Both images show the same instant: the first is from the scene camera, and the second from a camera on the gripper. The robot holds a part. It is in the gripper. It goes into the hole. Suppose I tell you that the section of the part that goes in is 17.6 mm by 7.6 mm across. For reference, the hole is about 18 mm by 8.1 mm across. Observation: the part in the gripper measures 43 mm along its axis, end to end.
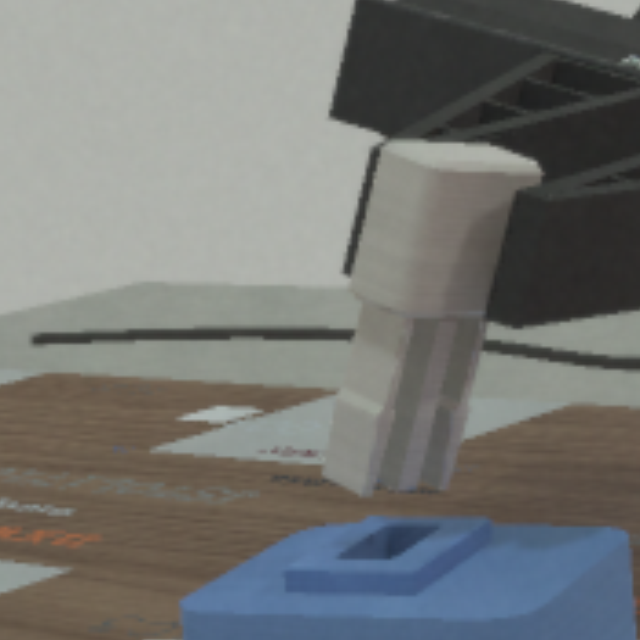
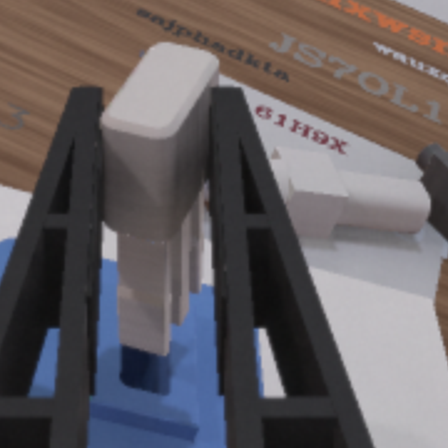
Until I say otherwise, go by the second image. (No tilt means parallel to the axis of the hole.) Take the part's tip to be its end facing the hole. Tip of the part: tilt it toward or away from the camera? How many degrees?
Toward, 8°

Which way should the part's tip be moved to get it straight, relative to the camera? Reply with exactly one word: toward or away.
toward

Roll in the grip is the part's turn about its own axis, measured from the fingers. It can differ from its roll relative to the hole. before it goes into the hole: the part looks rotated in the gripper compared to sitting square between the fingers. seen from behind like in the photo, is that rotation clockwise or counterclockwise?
clockwise

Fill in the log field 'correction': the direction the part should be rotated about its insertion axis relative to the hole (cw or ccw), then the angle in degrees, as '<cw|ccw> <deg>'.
ccw 21
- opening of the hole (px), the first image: [389, 541]
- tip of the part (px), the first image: [384, 482]
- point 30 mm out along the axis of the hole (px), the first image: [369, 306]
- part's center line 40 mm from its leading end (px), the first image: [459, 175]
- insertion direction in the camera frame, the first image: [0.09, 0.98, 0.16]
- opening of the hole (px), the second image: [145, 349]
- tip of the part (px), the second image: [161, 314]
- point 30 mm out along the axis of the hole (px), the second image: [210, 202]
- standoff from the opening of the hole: 7.6 mm
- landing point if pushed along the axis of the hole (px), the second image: [145, 350]
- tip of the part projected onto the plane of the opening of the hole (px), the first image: [390, 541]

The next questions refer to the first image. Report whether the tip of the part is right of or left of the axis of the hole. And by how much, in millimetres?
right, 0.1 mm
